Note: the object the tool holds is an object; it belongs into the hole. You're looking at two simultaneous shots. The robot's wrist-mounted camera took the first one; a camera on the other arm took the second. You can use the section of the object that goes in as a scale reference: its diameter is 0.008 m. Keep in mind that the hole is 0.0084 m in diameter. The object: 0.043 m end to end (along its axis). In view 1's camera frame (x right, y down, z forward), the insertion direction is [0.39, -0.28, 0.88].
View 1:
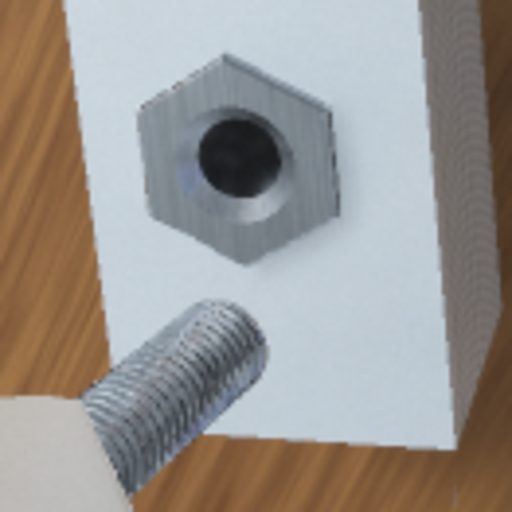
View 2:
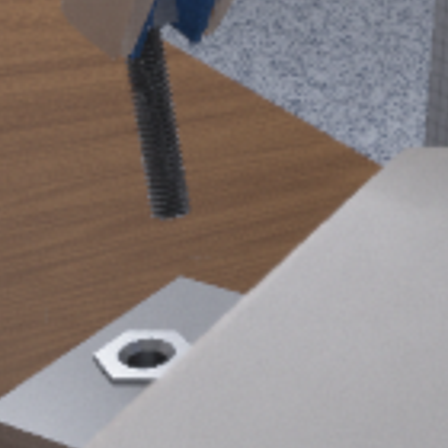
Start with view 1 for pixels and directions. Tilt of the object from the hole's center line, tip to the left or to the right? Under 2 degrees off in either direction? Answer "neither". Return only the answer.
Right

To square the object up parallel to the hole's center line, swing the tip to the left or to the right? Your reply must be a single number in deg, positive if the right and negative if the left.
-10.7

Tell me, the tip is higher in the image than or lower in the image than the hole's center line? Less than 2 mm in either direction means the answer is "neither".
neither

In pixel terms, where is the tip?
(224,342)

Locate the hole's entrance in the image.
(234,165)

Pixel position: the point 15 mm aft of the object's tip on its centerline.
(133,421)

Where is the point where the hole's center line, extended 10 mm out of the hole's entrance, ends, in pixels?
(206,201)

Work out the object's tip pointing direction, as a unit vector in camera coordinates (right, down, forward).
[0.56, -0.25, 0.79]

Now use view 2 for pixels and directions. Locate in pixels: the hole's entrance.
(146,353)

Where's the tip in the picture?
(171,213)

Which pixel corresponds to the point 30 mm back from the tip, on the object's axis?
(146,66)

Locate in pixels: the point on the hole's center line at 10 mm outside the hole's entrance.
(145,313)

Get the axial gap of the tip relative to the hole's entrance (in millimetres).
36.2 mm

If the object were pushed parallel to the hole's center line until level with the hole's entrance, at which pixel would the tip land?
(175,368)

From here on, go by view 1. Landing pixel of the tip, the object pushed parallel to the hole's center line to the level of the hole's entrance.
(324,184)

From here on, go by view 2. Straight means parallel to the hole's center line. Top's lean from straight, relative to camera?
7.9° away from the camera.

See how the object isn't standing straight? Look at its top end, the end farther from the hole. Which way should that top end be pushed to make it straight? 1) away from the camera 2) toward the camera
2
